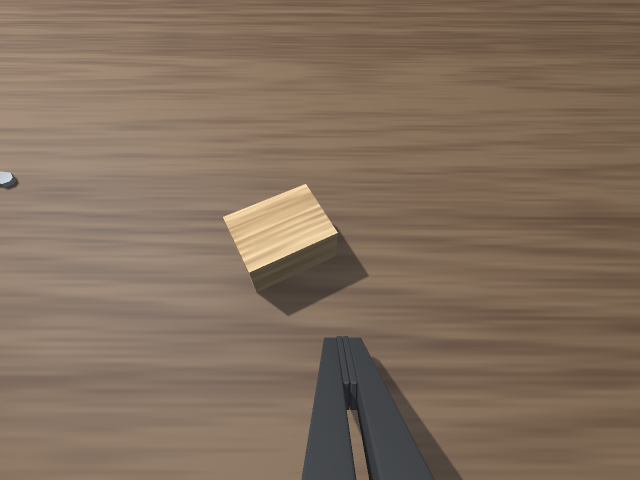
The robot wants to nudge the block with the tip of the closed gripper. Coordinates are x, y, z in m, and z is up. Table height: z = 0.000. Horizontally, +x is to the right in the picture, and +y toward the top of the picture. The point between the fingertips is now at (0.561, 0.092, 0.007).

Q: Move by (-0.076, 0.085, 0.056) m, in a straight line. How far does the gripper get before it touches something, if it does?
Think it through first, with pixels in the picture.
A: Path of the gripper's tip: (342, 346) to (140, 77)
Height above the table: 0.007 m to 0.064 m
Nothing is in the way.
Answer: All the way

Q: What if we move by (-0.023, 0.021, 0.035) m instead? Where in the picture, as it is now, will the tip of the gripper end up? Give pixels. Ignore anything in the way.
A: (276, 255)
